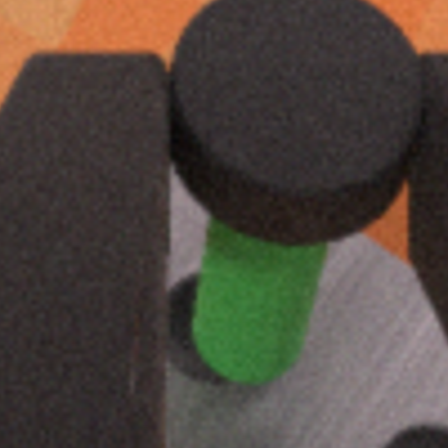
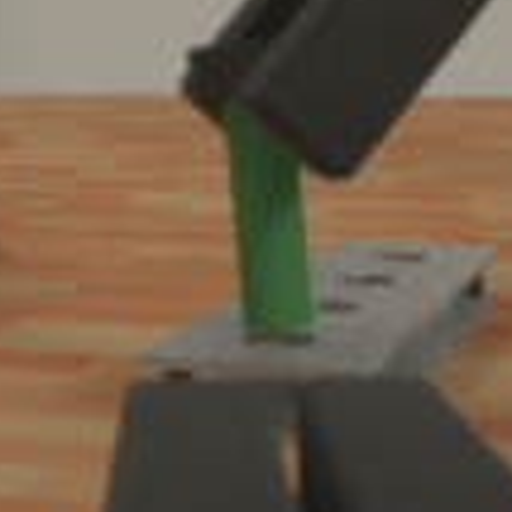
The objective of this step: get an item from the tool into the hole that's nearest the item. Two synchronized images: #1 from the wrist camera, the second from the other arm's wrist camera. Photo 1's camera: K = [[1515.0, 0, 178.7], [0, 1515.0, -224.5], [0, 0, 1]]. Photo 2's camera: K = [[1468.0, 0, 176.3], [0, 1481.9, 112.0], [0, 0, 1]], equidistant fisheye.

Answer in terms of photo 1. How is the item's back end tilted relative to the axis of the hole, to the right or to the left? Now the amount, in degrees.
Right, 3 degrees

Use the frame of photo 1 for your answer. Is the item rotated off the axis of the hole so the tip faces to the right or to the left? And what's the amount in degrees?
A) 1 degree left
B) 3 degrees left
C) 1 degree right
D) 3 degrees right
B

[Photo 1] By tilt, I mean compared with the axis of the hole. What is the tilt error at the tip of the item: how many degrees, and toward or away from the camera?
4° toward the camera

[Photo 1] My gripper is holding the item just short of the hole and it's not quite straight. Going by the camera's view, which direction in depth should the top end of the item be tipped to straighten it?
Toward the camera

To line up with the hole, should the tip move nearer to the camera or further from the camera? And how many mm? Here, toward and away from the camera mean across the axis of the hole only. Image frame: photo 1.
Further, 0.7 mm

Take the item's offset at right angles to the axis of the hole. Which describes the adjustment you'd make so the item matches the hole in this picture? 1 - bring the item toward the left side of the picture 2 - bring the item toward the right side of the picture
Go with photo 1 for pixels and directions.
1

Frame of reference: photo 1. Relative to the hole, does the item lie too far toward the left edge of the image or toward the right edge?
It lies too far toward the right edge.
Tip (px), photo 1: [249, 328]
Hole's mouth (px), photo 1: [214, 325]
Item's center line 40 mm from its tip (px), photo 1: [289, 129]
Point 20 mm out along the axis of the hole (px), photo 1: [218, 248]
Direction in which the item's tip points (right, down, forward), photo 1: [-0.06, 0.71, 0.70]
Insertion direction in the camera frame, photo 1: [0.00, 0.66, 0.75]
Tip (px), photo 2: [277, 324]
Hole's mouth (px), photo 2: [278, 339]
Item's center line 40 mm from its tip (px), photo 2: [257, 90]
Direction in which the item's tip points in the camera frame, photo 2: [0.09, 1.00, 0.03]
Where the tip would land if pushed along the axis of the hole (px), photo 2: [277, 334]
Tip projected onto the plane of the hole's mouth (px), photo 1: [248, 334]
